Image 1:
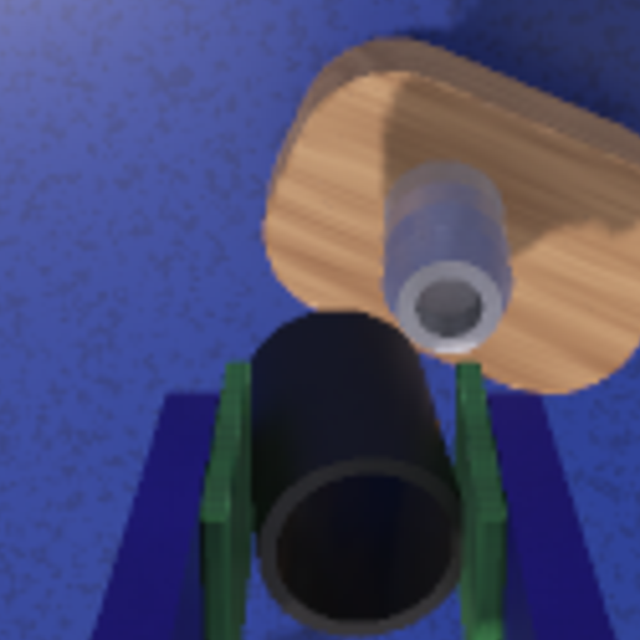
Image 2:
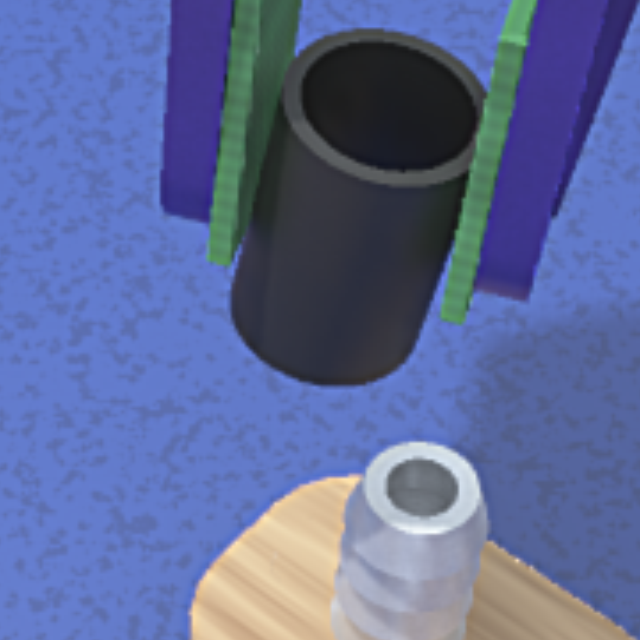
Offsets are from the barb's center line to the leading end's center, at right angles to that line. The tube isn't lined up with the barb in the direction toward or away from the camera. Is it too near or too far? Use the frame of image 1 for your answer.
Too near
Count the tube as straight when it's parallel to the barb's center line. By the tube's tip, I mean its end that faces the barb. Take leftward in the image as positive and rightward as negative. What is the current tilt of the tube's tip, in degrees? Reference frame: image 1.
7°
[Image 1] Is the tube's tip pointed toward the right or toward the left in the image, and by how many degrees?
Toward the left, 7°
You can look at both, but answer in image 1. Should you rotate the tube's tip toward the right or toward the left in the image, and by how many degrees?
Toward the right, 7°
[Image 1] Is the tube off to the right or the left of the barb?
It's off to the left.
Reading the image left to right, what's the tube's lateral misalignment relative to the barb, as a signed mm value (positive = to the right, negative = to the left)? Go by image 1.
-12.0 mm
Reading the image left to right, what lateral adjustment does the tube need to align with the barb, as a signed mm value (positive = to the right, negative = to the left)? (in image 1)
+12.0 mm
